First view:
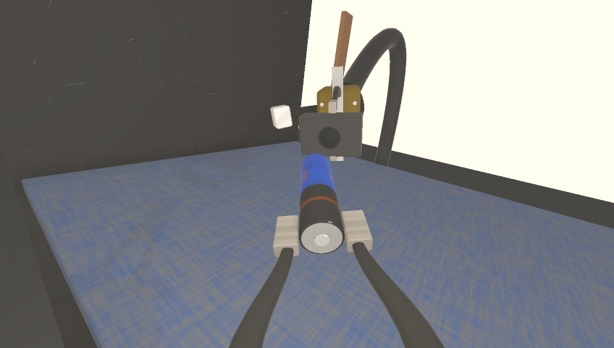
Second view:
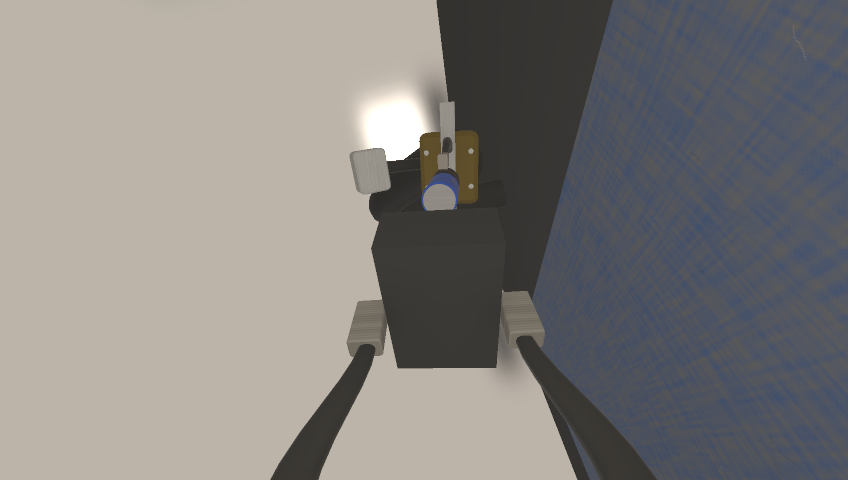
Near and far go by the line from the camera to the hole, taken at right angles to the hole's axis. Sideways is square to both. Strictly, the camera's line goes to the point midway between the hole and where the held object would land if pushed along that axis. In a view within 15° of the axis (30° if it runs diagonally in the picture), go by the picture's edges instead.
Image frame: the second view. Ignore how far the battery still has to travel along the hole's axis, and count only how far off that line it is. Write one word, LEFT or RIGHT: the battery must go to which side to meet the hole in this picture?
RIGHT

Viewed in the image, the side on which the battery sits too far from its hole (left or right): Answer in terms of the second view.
Left

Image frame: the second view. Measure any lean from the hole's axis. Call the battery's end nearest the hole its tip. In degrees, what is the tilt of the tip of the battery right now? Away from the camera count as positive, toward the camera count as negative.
-16.1°

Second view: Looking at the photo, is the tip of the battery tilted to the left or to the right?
To the left.

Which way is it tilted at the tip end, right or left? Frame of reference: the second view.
left

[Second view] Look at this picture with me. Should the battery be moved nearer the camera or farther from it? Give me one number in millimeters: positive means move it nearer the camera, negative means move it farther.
+3.8 mm
